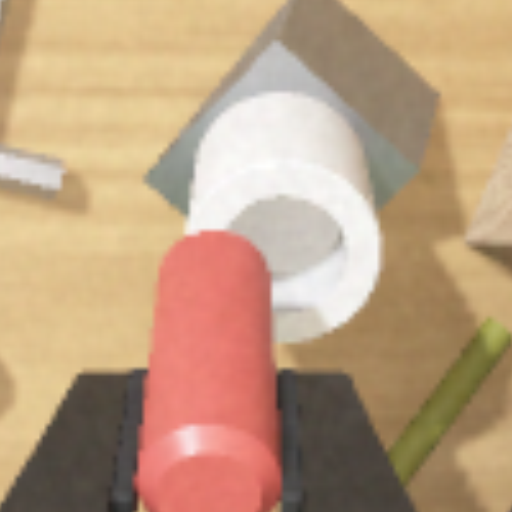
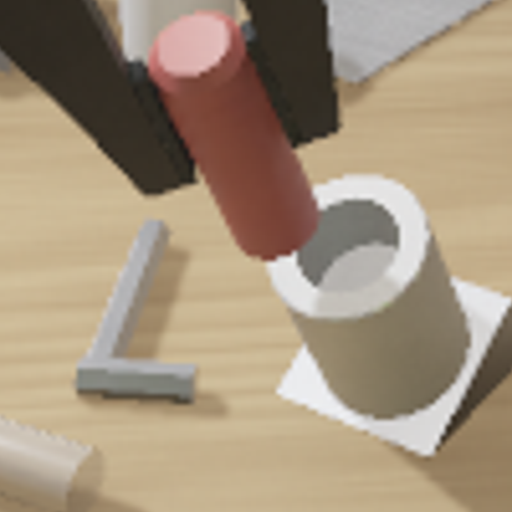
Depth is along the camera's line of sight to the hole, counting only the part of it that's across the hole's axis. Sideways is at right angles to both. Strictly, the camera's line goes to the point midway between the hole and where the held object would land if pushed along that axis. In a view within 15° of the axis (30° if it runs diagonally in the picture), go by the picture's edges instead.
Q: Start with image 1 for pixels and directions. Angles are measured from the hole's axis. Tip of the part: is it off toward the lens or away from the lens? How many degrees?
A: Toward the lens, 3°
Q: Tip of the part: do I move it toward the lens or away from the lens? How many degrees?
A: Away from the lens, 3°
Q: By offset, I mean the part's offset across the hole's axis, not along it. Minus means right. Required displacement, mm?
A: -8.9 mm
